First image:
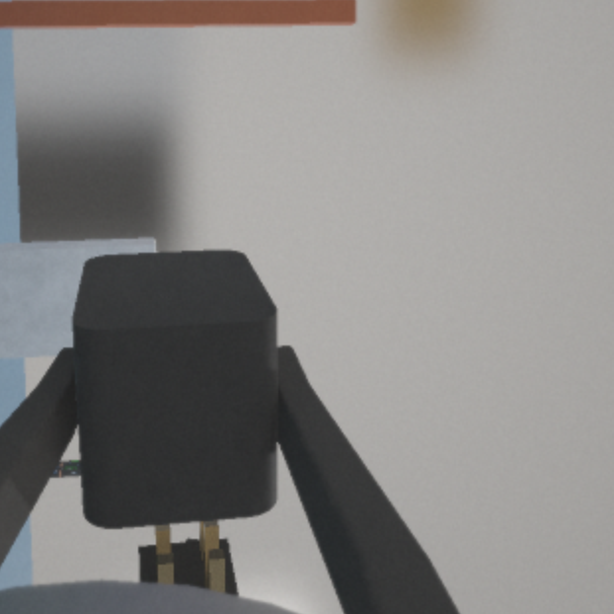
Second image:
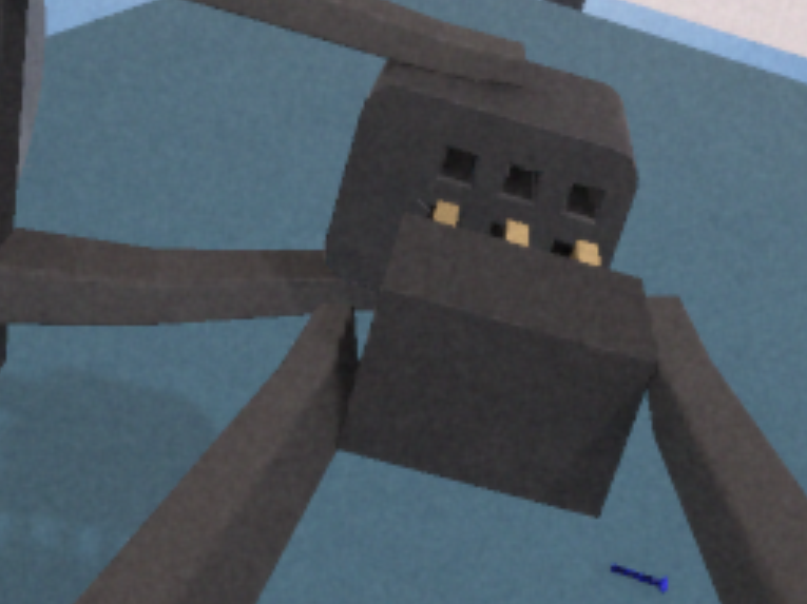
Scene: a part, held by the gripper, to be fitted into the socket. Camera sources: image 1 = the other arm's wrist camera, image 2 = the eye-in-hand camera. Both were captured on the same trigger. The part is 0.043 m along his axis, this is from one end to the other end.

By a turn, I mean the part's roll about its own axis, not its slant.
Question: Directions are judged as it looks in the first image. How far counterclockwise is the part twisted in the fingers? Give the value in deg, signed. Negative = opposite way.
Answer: +18

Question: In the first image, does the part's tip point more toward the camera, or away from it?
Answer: Toward

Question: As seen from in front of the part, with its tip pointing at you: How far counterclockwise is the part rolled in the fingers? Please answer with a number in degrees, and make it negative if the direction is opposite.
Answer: +18
